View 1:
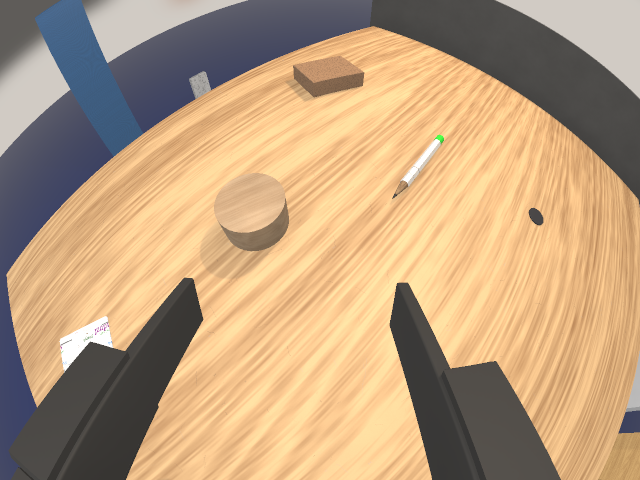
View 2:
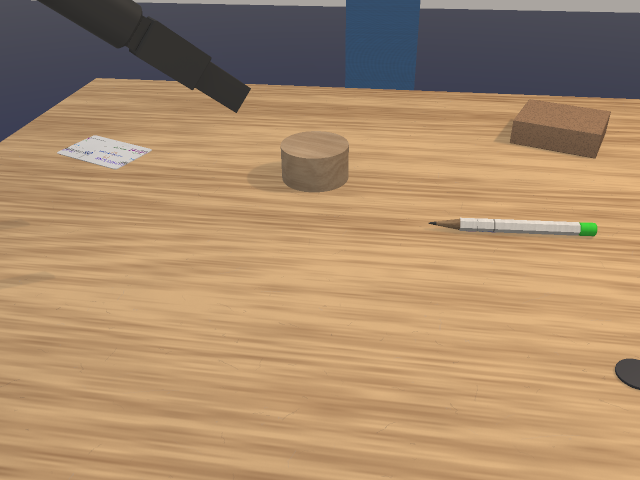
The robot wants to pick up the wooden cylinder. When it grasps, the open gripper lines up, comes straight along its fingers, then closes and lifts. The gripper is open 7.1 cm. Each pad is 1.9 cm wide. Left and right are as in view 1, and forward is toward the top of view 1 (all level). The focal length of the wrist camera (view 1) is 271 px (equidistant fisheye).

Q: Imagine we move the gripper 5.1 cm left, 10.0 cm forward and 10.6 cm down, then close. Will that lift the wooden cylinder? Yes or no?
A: Yes

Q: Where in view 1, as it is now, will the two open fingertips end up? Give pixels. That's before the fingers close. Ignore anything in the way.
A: [214, 223] and [291, 223]

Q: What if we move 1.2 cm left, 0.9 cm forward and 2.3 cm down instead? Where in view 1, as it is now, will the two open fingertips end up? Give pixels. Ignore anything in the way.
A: [198, 294] and [351, 300]

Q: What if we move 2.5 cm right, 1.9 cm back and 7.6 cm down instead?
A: [286, 364] and [402, 363]
